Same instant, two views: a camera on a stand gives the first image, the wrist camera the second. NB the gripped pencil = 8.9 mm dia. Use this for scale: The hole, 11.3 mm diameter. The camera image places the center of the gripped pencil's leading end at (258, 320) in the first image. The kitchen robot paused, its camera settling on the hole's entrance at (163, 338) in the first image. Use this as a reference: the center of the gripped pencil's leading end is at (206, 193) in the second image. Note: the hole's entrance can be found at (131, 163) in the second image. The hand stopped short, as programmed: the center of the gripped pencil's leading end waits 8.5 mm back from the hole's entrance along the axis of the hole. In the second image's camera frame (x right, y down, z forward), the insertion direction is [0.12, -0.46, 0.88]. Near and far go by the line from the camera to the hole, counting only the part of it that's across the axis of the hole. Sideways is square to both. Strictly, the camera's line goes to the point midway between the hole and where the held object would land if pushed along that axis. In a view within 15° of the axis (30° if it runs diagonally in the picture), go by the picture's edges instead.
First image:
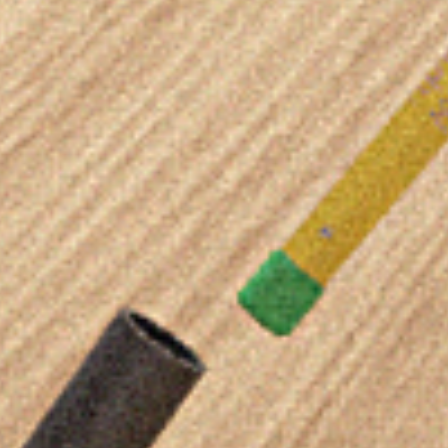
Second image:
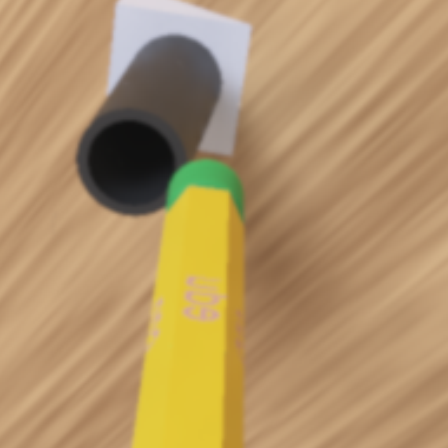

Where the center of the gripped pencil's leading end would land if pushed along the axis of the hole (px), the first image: (222, 370)
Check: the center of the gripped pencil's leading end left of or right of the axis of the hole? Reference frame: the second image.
Right
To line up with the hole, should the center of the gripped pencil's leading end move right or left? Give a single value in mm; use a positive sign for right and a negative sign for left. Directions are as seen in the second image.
-10
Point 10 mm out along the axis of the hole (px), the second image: (117, 189)
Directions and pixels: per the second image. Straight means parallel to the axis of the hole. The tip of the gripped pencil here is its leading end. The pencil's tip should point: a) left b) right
b
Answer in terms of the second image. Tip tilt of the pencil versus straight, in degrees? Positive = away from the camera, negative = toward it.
+2°
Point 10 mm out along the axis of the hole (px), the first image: (207, 278)
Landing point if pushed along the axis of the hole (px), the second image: (214, 170)
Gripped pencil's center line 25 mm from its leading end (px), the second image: (200, 273)
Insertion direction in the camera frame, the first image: [-0.59, 0.77, 0.25]
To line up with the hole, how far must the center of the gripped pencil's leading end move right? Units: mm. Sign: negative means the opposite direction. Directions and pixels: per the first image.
-9
